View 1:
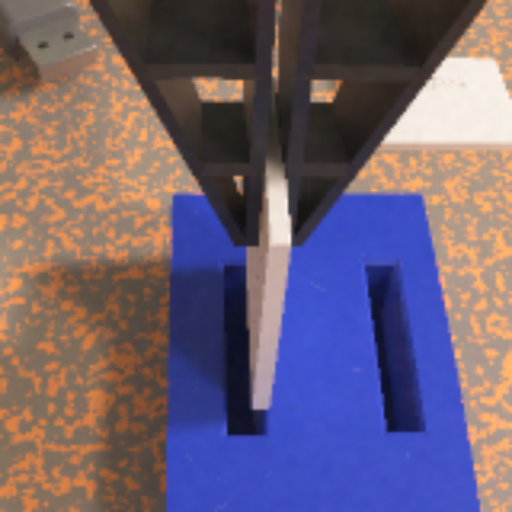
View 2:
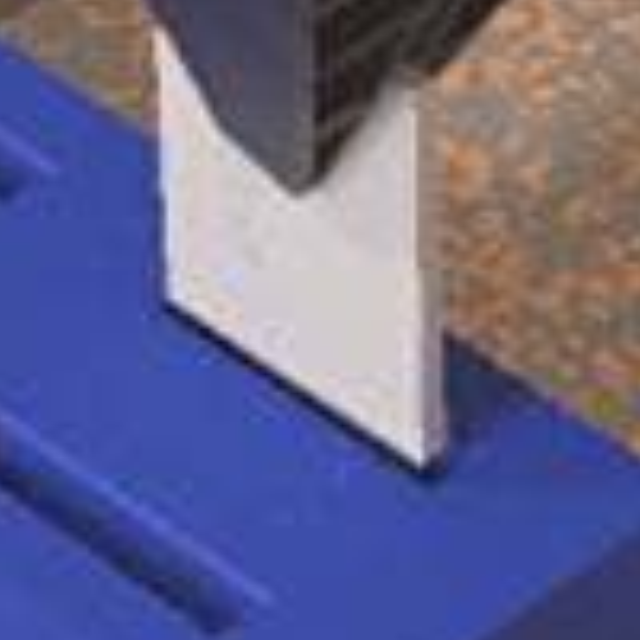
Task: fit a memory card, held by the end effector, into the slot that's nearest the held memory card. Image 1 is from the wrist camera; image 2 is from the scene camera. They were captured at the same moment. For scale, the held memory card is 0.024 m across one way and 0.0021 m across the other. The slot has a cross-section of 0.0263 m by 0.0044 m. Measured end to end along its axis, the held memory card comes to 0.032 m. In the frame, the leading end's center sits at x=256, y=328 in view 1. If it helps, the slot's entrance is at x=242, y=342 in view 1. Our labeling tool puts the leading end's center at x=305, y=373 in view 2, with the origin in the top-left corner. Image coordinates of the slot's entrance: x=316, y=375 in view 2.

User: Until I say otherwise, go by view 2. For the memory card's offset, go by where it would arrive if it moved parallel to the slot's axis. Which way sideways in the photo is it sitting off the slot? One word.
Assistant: left

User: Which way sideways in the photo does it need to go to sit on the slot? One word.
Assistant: right

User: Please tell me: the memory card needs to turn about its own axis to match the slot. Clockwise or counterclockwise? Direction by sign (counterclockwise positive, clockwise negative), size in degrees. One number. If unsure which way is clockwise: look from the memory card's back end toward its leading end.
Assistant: 0

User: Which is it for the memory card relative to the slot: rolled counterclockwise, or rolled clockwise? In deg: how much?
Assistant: 0 deg

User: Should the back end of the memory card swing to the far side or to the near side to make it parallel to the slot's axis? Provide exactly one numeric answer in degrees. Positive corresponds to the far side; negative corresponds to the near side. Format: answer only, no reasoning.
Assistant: 0

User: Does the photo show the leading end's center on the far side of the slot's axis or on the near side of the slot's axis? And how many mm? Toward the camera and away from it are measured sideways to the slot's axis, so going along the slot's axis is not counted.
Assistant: near side, 2 mm

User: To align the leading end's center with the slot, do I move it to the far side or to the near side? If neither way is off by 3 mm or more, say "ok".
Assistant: ok

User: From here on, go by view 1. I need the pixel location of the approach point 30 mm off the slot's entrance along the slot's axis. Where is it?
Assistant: x=253, y=184

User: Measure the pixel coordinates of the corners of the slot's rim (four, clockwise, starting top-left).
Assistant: x=223, y=262, x=255, y=262, x=263, y=432, x=227, y=433

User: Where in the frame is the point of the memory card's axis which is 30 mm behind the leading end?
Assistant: x=271, y=165

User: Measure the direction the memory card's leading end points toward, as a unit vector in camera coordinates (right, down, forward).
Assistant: [0.00, 0.63, 0.77]

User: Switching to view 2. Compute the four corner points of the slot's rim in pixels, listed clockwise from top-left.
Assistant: x=157, y=301, x=204, y=270, x=478, y=451, x=431, y=483

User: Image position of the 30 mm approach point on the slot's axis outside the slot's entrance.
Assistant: x=305, y=30

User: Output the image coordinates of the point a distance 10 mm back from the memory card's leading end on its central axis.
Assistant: x=301, y=261

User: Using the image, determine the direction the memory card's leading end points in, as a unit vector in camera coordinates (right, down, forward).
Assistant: [-0.04, 0.73, 0.69]

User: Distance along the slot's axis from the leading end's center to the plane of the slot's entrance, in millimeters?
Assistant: 2 mm

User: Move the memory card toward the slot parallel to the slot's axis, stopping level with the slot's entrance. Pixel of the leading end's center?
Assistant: x=306, y=395

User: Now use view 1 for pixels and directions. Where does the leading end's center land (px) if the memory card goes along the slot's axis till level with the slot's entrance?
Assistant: x=256, y=336
